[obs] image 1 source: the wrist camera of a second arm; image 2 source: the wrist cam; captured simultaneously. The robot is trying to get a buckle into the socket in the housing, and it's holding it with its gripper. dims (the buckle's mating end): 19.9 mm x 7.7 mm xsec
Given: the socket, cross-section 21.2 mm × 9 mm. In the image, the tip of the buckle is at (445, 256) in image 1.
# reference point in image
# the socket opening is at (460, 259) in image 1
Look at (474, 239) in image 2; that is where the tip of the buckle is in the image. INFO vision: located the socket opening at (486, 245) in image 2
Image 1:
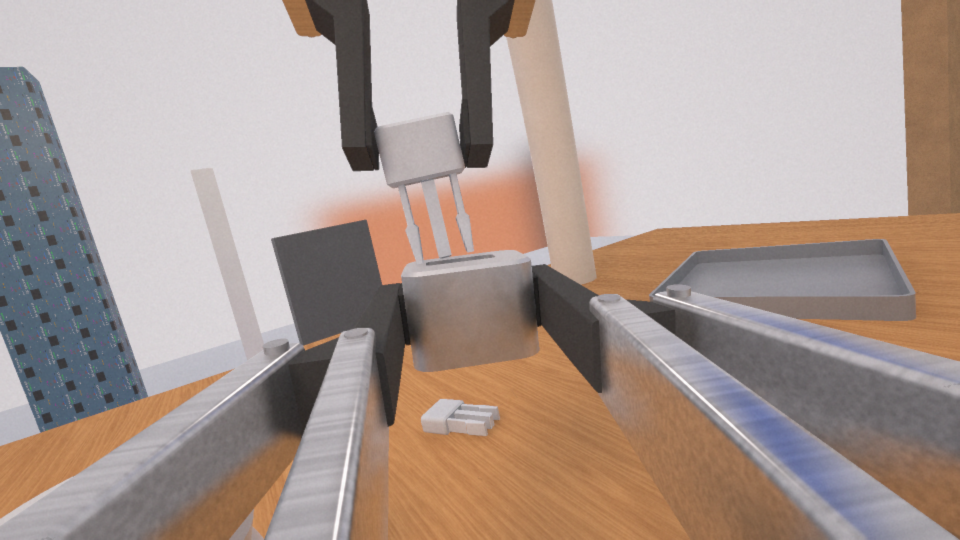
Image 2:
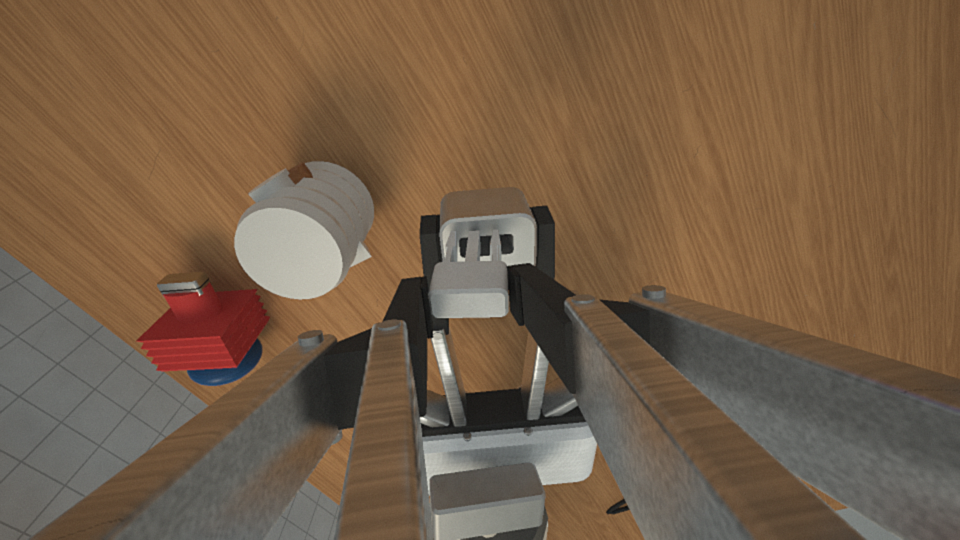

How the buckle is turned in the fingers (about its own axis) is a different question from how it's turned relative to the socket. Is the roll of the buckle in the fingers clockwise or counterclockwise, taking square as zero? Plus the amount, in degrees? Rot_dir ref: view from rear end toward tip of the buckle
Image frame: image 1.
0.0°
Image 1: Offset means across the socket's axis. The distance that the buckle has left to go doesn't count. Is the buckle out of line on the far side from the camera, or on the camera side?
On the far side from the camera, 3.8 mm.
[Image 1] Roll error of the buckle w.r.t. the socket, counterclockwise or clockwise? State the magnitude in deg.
0.0°
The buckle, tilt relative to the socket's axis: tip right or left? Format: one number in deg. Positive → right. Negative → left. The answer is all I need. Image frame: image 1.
6.2
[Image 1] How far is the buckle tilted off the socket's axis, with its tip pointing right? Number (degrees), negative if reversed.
6.2
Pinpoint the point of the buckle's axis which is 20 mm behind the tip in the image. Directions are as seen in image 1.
(430, 193)
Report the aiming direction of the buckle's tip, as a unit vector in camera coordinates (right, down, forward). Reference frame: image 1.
[0.22, 0.96, 0.15]
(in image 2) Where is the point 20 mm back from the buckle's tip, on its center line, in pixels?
(472, 267)
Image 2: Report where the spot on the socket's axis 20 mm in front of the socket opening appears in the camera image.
(491, 273)
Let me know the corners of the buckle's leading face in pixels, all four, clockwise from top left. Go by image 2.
(450, 230), (498, 229), (498, 247), (452, 248)
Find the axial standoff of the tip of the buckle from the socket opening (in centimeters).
0.11
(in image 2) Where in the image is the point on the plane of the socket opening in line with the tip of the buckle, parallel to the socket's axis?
(474, 237)
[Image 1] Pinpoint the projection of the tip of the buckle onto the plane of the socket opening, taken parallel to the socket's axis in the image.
(445, 260)
